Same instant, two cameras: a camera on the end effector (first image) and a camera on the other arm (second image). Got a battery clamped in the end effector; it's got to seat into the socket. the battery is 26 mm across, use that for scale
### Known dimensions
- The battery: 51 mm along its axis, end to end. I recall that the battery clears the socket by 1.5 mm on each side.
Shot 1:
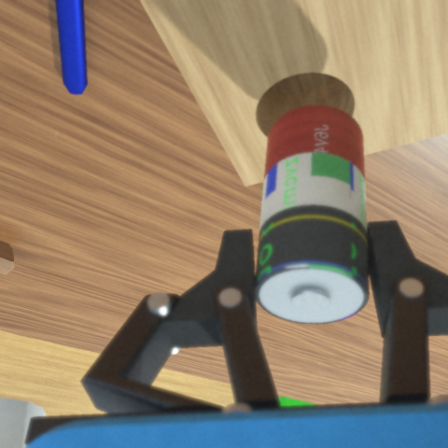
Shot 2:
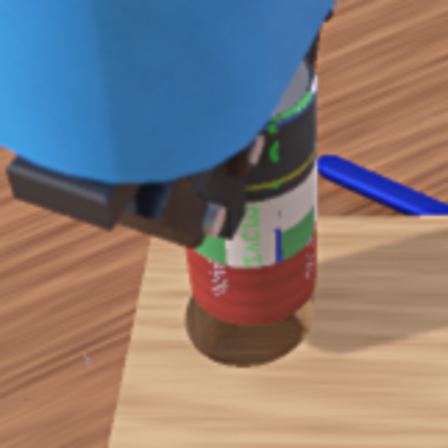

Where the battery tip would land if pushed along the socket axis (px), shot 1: (309, 101)
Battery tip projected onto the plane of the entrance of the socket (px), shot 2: (264, 319)
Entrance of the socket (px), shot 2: (250, 312)
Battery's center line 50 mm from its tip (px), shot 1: (310, 297)
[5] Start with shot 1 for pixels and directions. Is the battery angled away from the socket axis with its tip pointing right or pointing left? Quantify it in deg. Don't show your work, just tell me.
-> Right, 6.7°
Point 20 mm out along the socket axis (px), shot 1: (312, 165)
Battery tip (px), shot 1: (314, 141)
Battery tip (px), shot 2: (253, 278)
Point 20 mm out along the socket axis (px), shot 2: (234, 256)
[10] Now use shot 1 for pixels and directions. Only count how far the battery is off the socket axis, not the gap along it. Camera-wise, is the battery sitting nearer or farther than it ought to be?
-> nearer
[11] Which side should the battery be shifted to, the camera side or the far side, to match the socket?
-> The far side, 3.7 mm.
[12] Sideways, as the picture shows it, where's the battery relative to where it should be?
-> Too far right
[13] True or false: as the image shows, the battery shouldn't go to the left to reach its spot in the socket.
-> False
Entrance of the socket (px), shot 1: (304, 112)
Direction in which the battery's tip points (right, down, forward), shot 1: [0.09, -0.84, 0.54]
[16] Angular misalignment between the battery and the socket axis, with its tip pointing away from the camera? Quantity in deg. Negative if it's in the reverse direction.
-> 4.7
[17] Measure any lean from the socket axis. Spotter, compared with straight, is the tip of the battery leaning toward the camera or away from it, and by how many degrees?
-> Away from the camera, 4.7°
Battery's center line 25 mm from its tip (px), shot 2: (247, 188)
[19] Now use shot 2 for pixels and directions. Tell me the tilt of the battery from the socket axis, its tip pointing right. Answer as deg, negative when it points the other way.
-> -7.2
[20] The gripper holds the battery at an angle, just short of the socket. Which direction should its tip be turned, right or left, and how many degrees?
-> Right, 7.2 degrees
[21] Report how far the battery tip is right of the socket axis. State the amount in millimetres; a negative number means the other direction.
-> 2.6
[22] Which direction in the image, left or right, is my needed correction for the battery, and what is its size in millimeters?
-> Left, 2.6 mm
